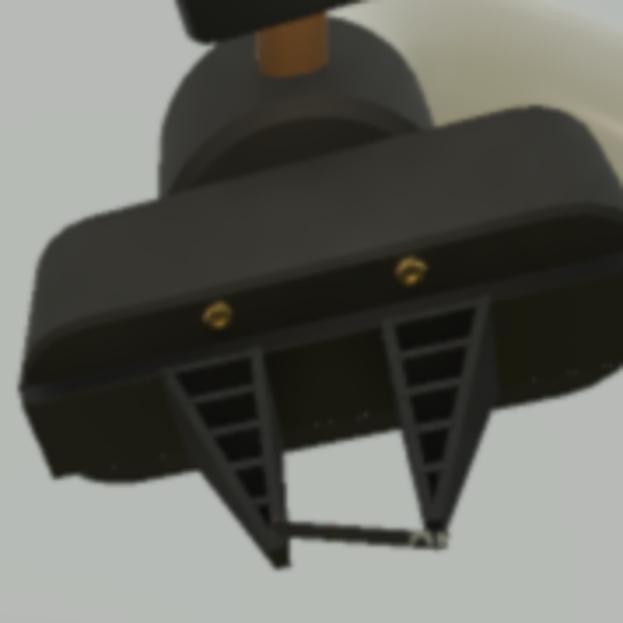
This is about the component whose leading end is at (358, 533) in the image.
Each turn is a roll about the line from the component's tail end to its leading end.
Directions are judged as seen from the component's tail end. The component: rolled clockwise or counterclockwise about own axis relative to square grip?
counterclockwise
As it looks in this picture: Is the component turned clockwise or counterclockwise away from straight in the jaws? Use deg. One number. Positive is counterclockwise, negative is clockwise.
-15
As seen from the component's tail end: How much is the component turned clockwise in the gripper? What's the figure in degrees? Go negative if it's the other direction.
-15
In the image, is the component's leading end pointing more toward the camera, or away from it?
toward
